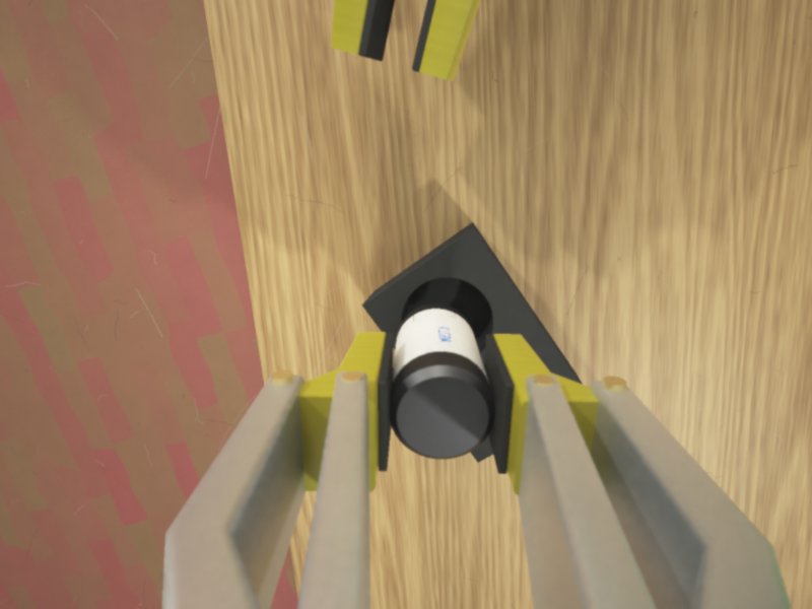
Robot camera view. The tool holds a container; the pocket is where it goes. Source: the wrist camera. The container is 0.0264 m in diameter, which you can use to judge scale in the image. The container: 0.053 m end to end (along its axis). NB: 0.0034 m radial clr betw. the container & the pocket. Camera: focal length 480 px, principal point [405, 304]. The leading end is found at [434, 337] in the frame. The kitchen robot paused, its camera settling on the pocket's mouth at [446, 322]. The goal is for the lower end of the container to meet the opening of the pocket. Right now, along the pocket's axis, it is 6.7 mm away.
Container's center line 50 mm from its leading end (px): [441, 411]
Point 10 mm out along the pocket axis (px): [445, 330]
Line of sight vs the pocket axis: 16°
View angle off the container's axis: 22°
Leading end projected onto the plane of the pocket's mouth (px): [436, 332]
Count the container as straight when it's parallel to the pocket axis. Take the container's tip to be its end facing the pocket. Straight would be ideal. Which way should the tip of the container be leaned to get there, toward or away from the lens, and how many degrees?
Away from the lens, 3°
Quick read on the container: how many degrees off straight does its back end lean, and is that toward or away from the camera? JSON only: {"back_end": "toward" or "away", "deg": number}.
{"back_end": "away", "deg": 3}
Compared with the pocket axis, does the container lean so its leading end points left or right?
Left
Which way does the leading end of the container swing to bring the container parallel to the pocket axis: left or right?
Right
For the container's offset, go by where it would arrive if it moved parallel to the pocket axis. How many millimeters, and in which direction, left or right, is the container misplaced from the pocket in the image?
3.2 mm, left
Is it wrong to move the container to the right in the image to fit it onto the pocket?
No
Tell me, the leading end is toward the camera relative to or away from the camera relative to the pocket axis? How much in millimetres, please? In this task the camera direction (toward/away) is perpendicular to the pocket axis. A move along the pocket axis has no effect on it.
Away, 4.3 mm
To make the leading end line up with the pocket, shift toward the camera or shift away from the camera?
Toward
